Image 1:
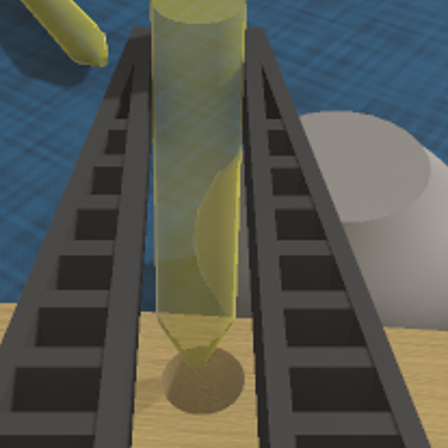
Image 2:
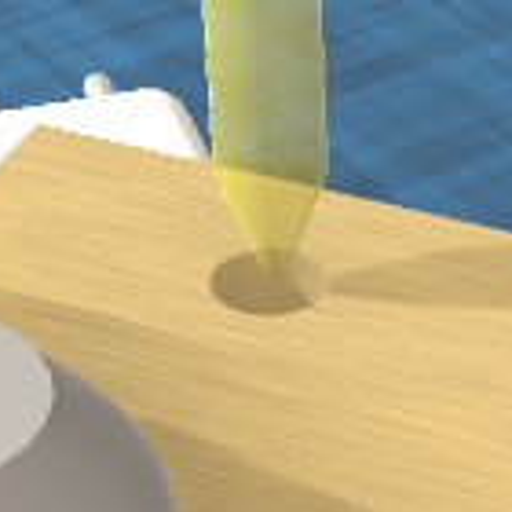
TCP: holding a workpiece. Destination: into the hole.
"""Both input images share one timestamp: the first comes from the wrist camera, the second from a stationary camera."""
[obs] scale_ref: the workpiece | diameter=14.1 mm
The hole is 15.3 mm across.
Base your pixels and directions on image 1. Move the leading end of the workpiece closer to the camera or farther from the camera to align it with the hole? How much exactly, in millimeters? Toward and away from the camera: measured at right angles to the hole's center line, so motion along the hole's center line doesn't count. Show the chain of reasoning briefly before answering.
Image 1: lower end at [195, 360], hole at [203, 379]
Image 2: lower end at [275, 263], hole at [269, 281]
Let g be the gap along the axis, d the offset away from image 1's camera, and s the offset to the right in image 1
s ≈ -1.1 mm
In image 1 it looks 3.2 mm out along the axis: 0.66 g + 0.75 d = 3.2
In image 2 it looks 2.3 mm out along the axis: 0.84 g - 0.52 d + 0.15 s = 2.3
Solving: g = 3.6 mm, d = 1.1 mm
So: 1.1 mm closer
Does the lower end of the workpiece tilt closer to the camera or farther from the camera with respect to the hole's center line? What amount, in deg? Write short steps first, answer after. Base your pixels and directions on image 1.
If it were straight, the workpiece would be seen about 42° from end-on
It's seen about 40° from end-on
Its tail end leans 42 - 40 = 2° closer to the camera, so its lower end points farther from the camera
So: 2° farther
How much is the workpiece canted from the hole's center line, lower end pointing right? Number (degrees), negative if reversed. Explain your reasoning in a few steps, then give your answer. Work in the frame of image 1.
Lower end at [195, 360]
50 mm back along its center line: [197, 142]
If it were straight, that would be at [182, 134]
The difference has a component of 13.9 px right
At about 6.23 px/mm, that's 13.9 / 6.23 = 2.2 mm
Its tail end leans asin(2.2 / 50) = 3° that way, so its lower end points left
So: -3
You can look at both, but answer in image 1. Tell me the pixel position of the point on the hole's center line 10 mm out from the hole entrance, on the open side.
[200, 338]
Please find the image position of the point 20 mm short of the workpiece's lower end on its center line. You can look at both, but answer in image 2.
[268, 118]
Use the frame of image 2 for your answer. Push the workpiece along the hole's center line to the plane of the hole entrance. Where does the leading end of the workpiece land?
[275, 287]
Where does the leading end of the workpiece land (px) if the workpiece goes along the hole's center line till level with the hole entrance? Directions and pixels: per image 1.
[196, 374]
